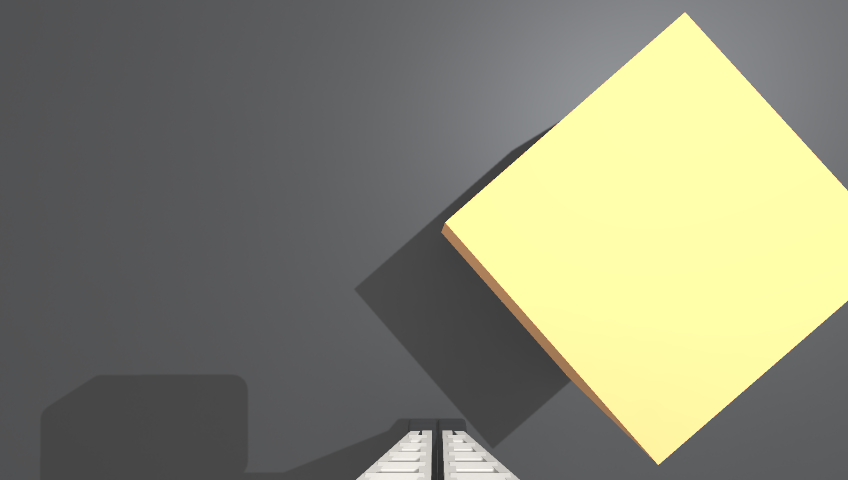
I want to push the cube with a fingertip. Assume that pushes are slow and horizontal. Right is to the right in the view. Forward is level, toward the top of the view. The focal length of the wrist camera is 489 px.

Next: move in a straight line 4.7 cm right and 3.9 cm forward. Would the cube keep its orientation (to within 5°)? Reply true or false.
false

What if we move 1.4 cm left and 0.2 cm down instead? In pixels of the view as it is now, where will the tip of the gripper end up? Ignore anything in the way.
(388, 429)

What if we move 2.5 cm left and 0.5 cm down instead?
(356, 425)

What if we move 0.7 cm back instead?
(437, 456)
